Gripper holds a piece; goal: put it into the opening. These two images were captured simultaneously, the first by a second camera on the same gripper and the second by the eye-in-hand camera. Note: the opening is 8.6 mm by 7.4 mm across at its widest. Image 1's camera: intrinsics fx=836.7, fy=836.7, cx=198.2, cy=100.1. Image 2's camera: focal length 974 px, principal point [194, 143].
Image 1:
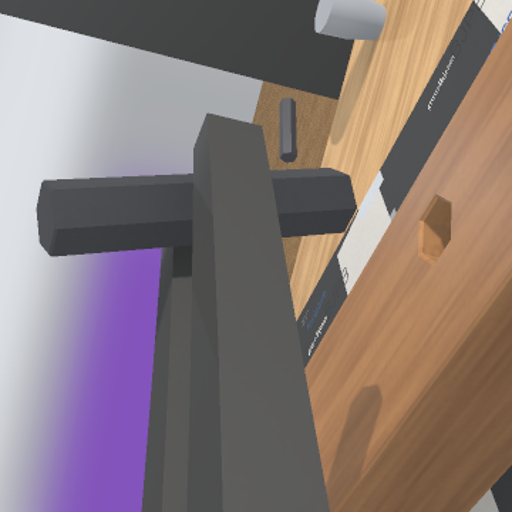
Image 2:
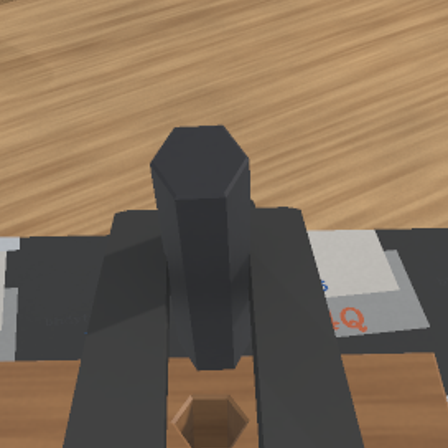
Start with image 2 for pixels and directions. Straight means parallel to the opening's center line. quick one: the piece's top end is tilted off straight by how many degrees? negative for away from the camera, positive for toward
+21°
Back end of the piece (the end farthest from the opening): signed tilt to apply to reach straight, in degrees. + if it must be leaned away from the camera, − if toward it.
21°
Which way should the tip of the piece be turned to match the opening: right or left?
Left
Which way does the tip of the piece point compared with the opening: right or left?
Right
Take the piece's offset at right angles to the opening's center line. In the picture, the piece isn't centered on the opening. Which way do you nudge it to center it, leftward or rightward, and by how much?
Leftward, 0.7 mm
